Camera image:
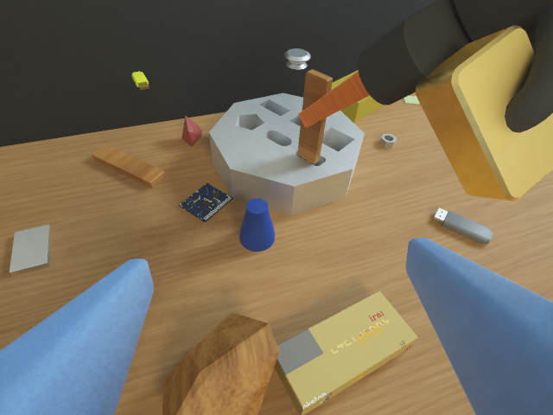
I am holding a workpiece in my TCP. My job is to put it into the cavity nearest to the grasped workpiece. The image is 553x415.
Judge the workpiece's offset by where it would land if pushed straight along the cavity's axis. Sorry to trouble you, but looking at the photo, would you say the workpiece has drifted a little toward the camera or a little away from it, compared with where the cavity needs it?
toward
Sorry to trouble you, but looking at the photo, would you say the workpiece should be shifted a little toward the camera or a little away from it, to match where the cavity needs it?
away
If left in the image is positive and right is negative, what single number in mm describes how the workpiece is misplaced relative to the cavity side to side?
+2.1 mm
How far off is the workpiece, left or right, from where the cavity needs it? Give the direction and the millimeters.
2.1 mm left
